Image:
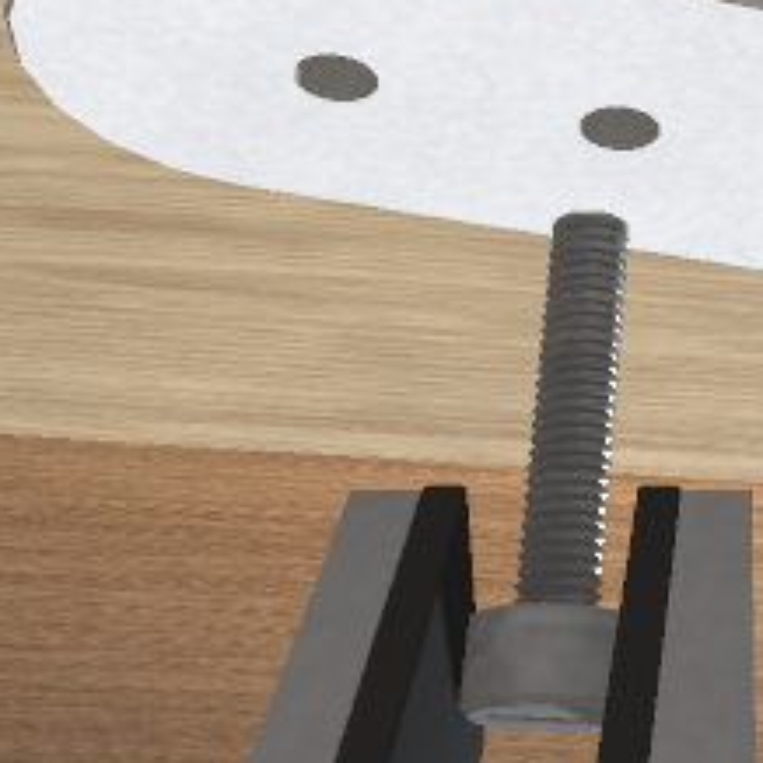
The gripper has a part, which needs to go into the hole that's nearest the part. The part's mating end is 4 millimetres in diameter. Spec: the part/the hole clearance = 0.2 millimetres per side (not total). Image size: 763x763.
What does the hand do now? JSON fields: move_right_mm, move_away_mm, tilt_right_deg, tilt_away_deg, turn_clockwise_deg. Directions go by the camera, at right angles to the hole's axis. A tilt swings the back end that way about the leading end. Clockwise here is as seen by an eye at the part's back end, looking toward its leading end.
{"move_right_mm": 1.0, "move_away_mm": 2.6, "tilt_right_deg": -1, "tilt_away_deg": -6, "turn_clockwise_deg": 0}
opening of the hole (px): x=619, y=128
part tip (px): x=591, y=225
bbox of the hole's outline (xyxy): [579, 106, 659, 150]
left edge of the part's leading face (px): x=552, y=222
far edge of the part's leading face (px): x=589, y=239
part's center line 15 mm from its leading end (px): x=562, y=541
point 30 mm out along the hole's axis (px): x=559, y=740
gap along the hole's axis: 0.0073 m
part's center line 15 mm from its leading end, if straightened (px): x=558, y=529
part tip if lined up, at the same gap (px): x=607, y=250
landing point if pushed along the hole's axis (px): x=604, y=101
